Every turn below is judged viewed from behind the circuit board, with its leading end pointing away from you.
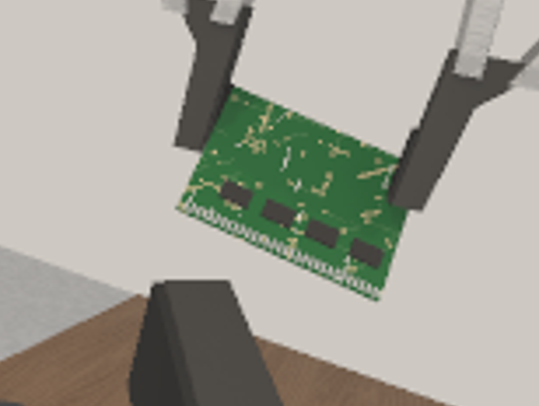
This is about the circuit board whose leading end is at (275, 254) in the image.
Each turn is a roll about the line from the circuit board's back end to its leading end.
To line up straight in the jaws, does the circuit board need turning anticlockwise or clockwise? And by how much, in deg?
clockwise, 13 degrees
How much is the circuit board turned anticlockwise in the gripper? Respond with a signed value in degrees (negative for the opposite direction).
+13
